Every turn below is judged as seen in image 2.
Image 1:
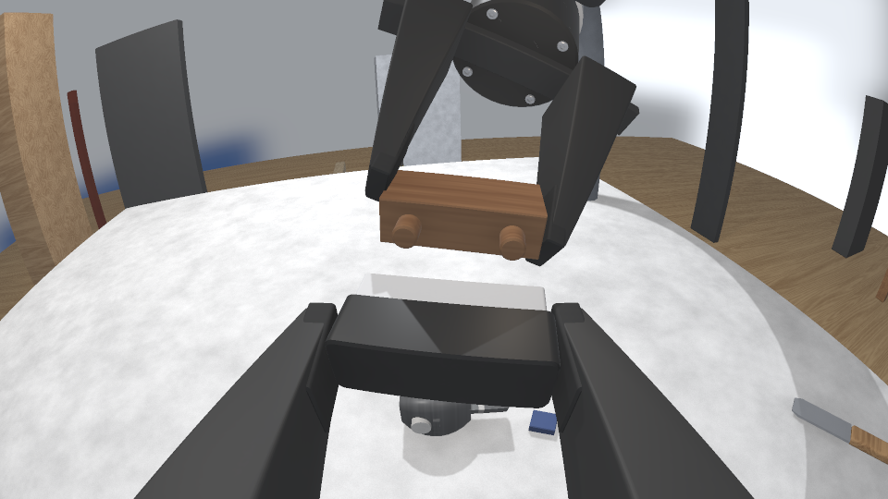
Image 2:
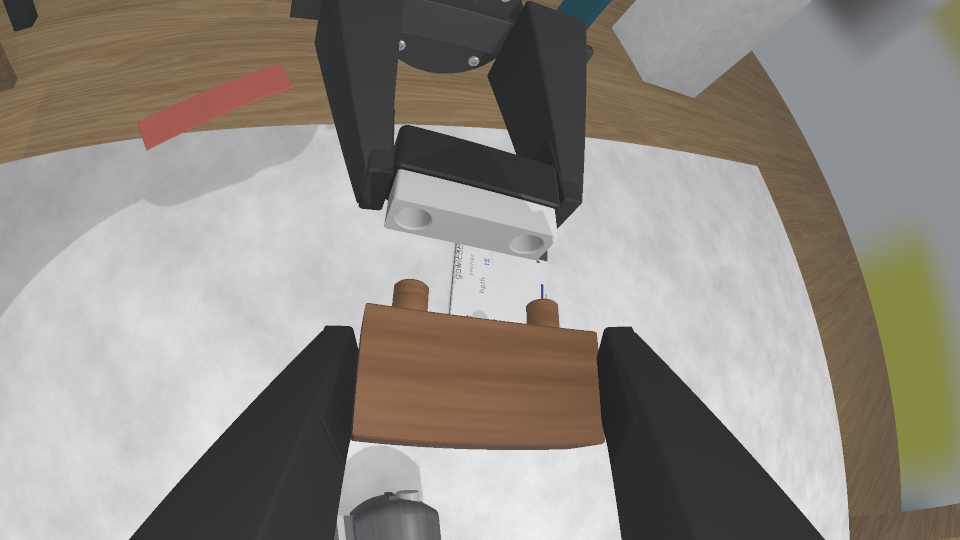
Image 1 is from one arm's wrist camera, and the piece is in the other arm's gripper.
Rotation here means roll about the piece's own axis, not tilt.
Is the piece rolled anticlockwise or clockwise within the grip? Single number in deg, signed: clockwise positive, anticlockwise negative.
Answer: 18
